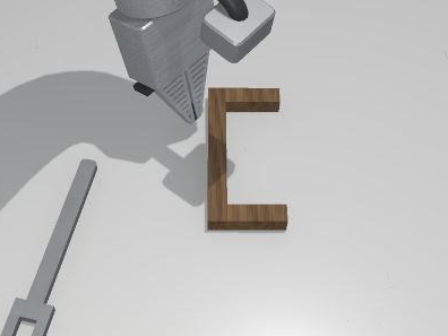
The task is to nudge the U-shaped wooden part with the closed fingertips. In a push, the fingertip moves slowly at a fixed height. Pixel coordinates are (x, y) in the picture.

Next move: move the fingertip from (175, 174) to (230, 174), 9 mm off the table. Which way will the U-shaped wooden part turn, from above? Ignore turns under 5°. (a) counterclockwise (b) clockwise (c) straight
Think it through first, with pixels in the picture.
In the picture, it goes mostly right.
The center of mass is at (232, 155).
The push's line passes below the center of mass.
Pushing right, below the center of mass, turns it counterclockwise.
Answer: a
